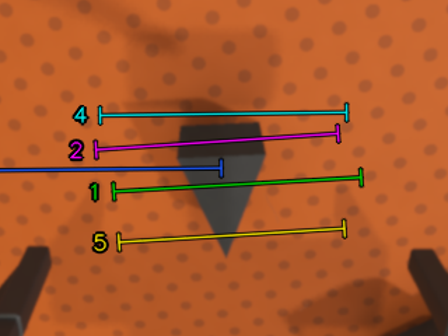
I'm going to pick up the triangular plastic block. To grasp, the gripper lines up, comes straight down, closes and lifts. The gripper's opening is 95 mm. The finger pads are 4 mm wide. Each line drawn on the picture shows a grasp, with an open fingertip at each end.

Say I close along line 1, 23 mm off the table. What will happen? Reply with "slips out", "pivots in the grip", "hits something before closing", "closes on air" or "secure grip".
secure grip
